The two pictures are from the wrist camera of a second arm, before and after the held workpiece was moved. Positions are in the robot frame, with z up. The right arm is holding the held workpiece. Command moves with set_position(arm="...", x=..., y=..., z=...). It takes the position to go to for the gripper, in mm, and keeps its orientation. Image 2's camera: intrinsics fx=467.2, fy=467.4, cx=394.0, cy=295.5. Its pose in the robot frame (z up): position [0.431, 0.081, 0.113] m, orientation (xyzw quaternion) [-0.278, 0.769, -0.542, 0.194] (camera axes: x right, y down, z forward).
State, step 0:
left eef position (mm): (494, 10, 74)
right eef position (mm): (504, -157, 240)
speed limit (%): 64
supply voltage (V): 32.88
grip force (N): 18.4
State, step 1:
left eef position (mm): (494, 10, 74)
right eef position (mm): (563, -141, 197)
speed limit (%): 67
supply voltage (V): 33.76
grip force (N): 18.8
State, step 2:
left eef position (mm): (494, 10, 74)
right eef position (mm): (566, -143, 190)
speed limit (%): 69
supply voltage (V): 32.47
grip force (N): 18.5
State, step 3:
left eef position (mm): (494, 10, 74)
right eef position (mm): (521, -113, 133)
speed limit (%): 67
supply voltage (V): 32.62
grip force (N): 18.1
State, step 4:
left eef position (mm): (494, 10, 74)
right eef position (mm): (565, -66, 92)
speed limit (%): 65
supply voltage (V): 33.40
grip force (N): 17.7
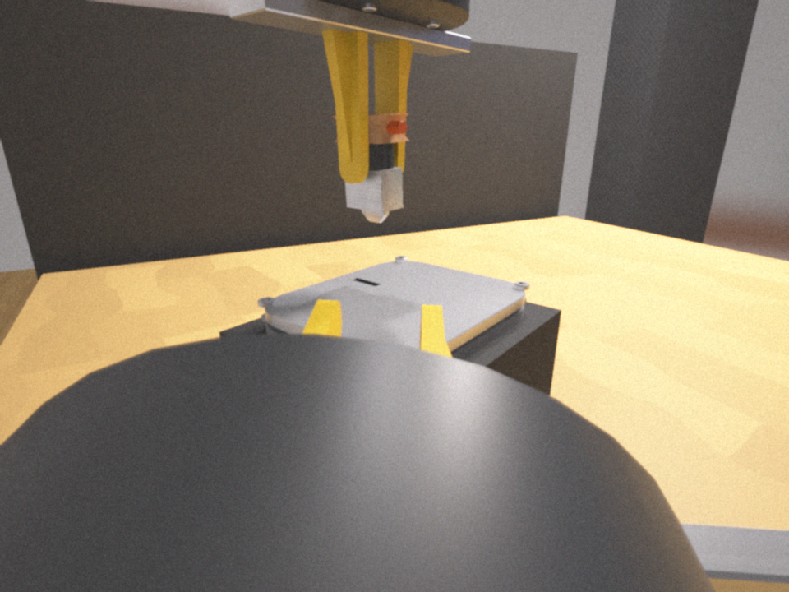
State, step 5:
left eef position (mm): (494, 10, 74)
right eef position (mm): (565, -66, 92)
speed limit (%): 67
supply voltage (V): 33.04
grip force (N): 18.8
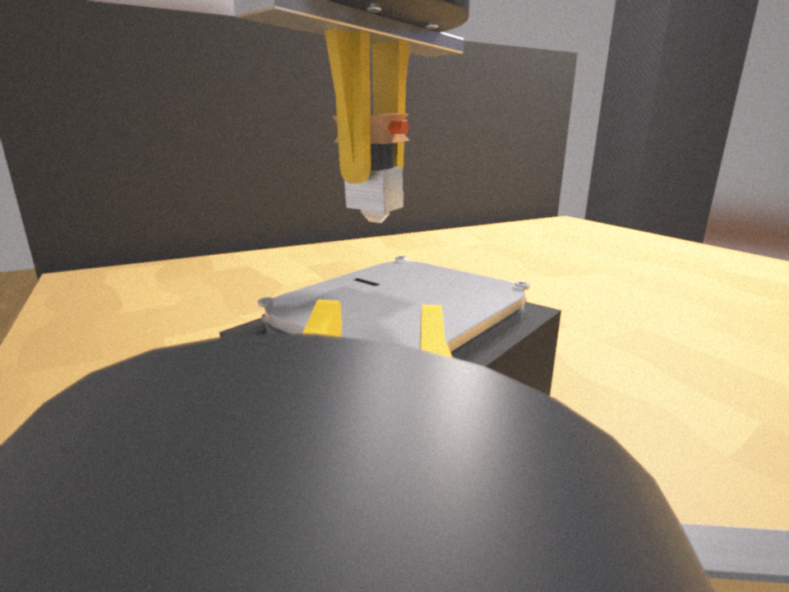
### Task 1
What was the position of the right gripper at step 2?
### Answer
(566, -143, 190)
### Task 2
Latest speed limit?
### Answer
67%
